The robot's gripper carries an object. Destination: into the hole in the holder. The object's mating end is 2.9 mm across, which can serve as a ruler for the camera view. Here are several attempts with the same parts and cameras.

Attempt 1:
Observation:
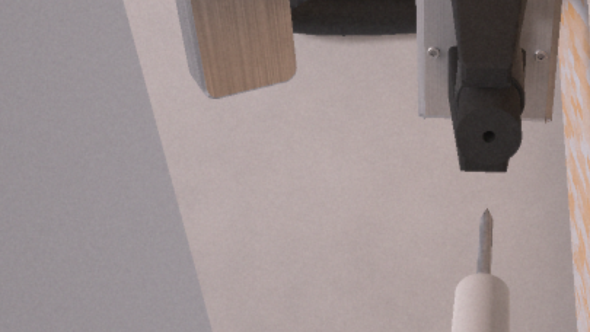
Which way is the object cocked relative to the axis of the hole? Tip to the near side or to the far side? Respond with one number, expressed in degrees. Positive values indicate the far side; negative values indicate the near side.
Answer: 1
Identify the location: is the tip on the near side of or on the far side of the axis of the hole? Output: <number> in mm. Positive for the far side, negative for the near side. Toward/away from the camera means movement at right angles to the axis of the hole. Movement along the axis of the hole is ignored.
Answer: 2
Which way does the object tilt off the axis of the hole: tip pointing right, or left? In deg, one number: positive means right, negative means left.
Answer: 1
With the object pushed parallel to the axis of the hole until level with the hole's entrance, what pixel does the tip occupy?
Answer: x=488, y=144
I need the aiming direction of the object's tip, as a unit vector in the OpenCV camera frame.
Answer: [0.06, -0.47, 0.88]
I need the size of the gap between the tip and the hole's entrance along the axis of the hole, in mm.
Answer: 28

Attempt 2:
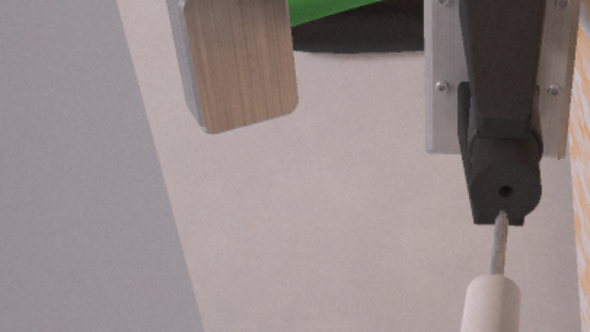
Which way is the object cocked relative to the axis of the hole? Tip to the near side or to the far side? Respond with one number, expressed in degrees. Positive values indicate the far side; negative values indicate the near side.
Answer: 1
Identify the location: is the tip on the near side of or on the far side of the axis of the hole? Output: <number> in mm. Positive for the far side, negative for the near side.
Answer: -3
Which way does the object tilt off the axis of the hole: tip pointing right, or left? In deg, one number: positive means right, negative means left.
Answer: 4
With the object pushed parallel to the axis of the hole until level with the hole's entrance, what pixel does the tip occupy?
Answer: x=502, y=182
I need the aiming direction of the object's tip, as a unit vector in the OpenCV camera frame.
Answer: [0.11, -0.46, 0.88]
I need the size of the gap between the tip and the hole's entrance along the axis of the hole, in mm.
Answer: 11

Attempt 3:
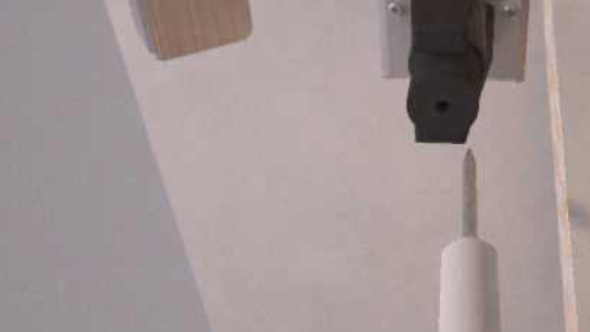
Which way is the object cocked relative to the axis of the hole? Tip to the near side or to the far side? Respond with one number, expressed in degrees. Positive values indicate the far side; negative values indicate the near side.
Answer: -9
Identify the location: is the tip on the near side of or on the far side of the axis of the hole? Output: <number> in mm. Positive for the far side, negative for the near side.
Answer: -2
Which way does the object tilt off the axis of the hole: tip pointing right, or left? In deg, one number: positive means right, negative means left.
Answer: -2
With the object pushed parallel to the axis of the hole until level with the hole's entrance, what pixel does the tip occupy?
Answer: x=471, y=102
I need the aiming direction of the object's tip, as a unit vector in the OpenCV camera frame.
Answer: [0.00, -0.68, 0.73]
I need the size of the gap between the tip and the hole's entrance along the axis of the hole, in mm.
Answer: 18

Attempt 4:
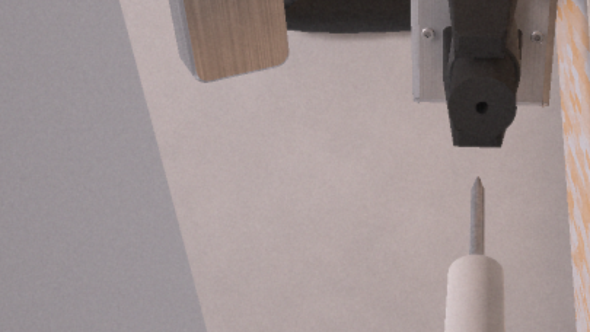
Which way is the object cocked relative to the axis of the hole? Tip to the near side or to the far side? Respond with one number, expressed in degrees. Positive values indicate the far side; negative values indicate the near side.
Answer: -7
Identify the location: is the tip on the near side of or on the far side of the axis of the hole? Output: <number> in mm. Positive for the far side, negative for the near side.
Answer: 3
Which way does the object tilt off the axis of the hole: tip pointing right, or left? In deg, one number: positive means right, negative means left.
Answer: -1
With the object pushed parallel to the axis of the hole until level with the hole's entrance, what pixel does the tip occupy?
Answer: x=480, y=118
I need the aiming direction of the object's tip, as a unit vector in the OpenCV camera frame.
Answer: [0.03, -0.58, 0.81]
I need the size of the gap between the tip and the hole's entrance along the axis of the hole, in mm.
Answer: 27

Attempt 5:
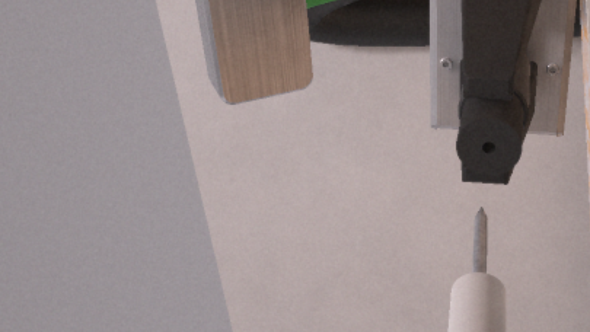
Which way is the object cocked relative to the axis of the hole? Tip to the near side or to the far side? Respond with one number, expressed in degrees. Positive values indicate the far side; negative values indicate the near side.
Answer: 0
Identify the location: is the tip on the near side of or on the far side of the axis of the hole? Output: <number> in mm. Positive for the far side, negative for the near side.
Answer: 0
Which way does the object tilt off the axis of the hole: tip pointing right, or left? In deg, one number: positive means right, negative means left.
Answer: -3
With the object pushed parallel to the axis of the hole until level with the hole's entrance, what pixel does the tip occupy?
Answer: x=488, y=147
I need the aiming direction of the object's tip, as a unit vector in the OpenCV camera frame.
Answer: [0.04, -0.47, 0.88]
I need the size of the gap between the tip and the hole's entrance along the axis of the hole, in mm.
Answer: 27
